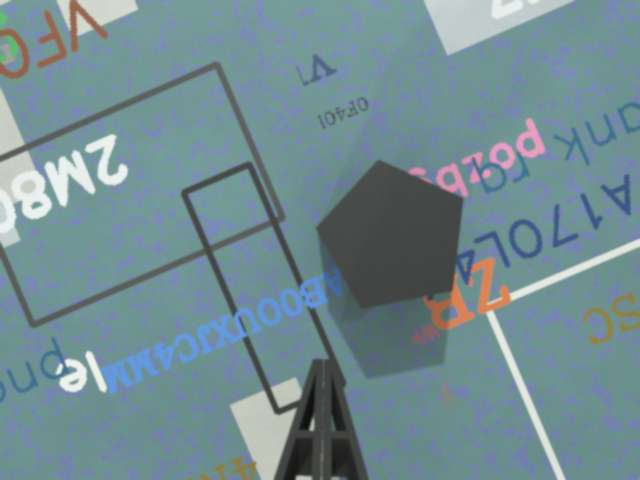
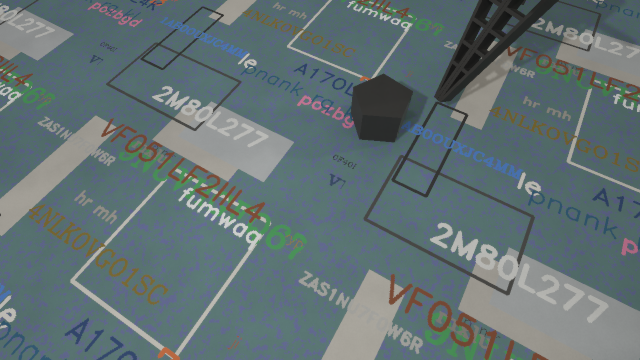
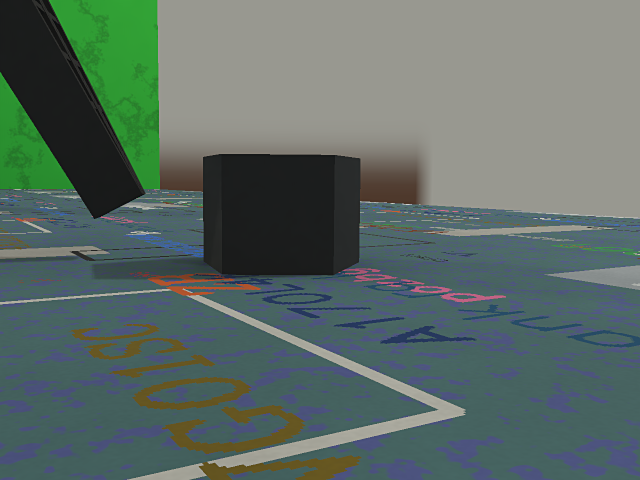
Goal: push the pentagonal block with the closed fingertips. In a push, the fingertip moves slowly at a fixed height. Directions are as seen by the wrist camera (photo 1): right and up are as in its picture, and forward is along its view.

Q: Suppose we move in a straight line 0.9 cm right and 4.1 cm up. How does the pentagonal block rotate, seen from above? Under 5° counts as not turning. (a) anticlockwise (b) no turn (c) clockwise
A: c

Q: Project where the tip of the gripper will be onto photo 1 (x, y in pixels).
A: (349, 253)

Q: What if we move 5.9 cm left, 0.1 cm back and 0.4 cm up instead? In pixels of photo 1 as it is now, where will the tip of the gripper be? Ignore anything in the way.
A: (144, 365)

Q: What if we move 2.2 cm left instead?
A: (258, 377)
